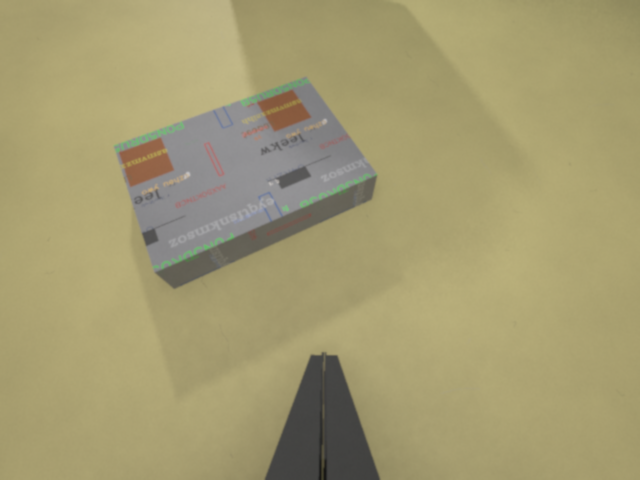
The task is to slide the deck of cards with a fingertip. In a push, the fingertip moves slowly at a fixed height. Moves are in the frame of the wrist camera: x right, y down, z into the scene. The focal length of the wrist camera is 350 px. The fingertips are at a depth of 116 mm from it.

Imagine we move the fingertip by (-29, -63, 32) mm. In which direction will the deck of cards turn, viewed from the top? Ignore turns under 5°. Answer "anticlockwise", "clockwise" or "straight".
straight

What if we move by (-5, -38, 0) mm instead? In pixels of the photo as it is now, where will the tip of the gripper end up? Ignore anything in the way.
(309, 253)

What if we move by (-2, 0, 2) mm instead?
(317, 365)

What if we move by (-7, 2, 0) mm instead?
(304, 374)

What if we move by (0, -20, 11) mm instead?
(323, 301)
